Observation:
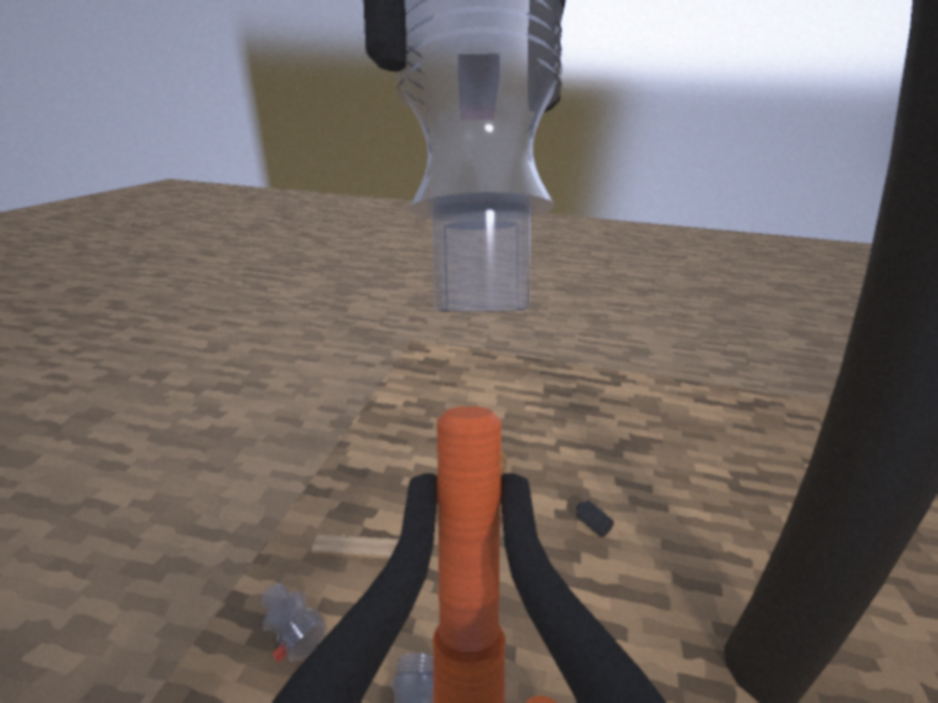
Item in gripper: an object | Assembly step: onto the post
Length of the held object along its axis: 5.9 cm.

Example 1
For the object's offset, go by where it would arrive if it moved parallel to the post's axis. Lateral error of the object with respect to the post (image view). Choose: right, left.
Right
